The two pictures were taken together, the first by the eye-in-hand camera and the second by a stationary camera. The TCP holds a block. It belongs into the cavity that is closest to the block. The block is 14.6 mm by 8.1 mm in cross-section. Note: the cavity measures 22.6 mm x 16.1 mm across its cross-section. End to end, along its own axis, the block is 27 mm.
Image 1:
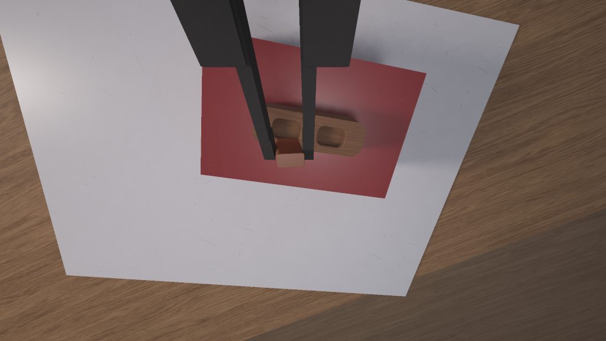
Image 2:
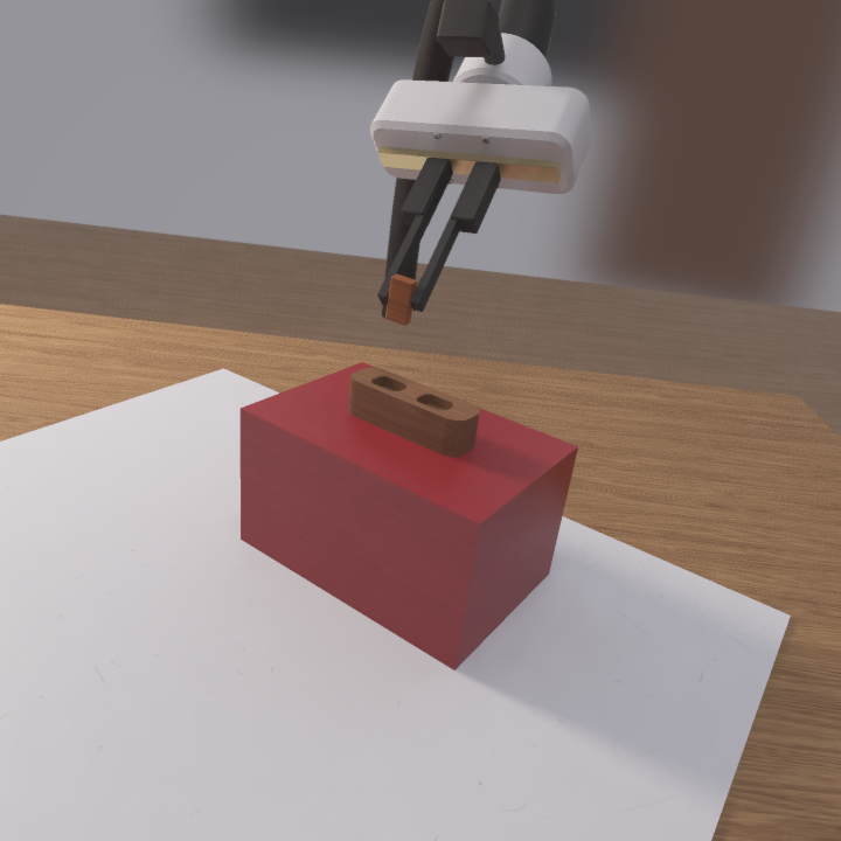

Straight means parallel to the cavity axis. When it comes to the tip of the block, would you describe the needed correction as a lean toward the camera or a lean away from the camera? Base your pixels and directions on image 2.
Toward
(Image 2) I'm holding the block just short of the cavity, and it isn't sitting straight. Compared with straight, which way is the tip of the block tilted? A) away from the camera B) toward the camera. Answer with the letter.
A
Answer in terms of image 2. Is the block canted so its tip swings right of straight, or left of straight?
Left
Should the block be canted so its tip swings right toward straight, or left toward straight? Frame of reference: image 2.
Right
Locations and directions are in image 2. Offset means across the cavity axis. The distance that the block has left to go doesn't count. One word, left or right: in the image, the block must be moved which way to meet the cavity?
left
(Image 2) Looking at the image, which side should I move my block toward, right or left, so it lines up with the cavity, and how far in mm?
Left, 1.3 mm
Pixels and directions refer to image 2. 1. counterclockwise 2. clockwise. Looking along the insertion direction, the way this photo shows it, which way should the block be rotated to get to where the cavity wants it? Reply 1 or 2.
2
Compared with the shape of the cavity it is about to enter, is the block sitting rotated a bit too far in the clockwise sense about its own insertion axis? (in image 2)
No
